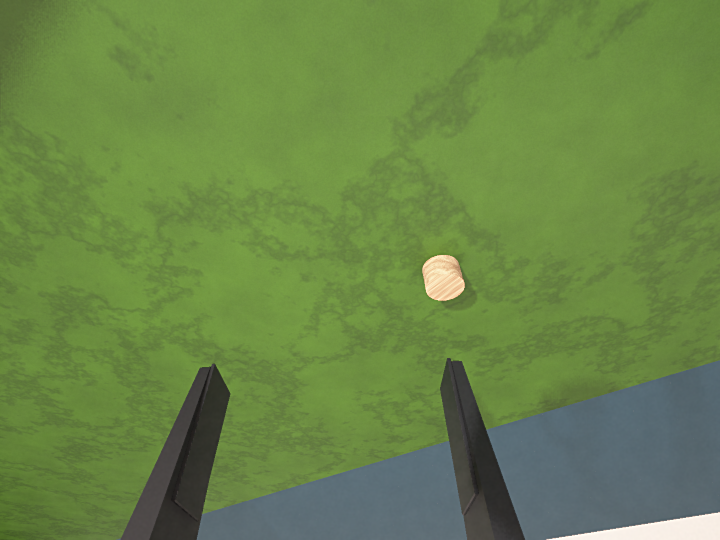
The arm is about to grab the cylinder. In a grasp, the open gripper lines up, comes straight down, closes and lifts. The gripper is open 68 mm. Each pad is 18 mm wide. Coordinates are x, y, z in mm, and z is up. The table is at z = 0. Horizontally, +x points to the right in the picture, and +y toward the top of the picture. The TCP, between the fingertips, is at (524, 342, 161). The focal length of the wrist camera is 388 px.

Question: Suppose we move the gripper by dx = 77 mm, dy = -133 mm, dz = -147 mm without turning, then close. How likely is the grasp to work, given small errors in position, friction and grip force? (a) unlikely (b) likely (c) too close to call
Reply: a

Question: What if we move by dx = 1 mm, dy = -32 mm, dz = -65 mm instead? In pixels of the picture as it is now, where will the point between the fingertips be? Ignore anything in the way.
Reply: (343, 292)

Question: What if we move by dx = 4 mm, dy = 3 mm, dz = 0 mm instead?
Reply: (345, 371)

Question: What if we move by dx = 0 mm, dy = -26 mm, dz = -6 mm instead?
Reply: (337, 398)

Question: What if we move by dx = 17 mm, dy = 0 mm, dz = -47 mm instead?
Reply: (379, 269)

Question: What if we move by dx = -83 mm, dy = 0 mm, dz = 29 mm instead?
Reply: (1, 481)

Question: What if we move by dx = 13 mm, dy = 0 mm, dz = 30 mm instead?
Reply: (379, 482)

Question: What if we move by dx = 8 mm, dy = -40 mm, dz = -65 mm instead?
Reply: (357, 301)

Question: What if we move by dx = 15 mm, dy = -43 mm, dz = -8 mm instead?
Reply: (375, 413)
